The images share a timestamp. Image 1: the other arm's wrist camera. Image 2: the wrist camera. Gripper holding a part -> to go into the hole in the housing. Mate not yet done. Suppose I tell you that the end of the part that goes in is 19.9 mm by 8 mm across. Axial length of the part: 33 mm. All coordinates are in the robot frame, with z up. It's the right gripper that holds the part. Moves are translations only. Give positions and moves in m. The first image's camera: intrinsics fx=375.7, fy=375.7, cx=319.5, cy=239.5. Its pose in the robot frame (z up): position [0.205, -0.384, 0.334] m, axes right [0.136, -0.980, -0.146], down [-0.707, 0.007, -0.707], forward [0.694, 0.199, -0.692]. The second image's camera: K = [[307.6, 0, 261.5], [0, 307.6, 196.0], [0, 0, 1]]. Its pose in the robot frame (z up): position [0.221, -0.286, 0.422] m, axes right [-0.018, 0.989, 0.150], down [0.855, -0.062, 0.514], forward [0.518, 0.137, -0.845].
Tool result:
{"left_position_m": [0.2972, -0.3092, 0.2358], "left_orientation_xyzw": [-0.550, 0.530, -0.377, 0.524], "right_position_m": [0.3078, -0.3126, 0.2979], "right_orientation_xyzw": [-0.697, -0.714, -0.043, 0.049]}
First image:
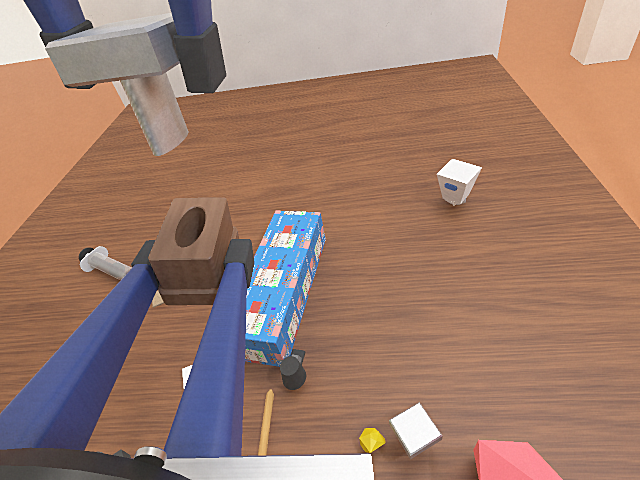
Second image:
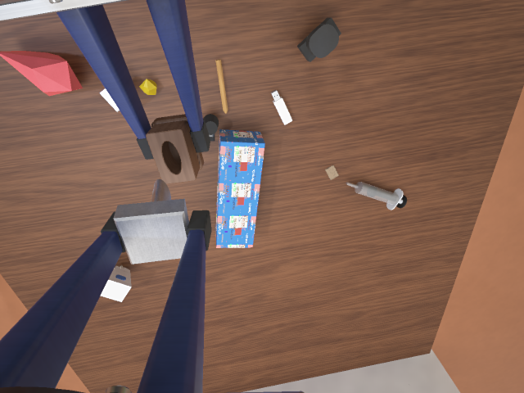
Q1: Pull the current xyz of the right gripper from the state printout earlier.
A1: [0.3078, -0.3126, 0.2979]
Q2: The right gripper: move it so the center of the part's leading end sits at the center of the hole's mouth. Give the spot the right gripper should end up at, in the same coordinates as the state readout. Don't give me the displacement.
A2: [0.3005, -0.3099, 0.2687]
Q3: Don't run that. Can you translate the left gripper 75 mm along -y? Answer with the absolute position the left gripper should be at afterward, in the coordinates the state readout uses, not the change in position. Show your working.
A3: Now at [0.2972, -0.3092, 0.2358]
Move by [0.0000, -0.0750, 0.0000]
x: 0.2972 + 0.0000 = 0.2972
y: -0.3092 - 0.0750 = -0.3842
z: 0.2358 + 0.0000 = 0.2358
So: [0.2972, -0.3842, 0.2358]
